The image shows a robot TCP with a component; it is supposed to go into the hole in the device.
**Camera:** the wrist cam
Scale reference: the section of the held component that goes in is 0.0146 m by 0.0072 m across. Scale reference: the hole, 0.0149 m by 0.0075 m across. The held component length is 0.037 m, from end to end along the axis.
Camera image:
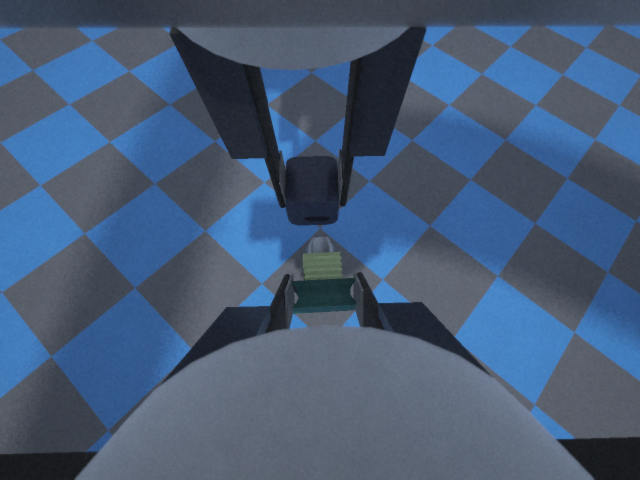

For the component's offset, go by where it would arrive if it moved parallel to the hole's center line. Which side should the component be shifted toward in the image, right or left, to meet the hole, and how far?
Left, 1.4 mm
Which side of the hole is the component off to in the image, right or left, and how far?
Right, 1.4 mm
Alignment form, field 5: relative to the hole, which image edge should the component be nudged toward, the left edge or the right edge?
Left edge
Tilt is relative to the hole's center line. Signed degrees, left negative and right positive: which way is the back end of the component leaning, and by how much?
+2°
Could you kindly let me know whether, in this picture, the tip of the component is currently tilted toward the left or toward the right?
The tip is tilted toward the left.
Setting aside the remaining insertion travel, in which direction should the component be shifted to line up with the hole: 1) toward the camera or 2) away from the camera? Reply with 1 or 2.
2
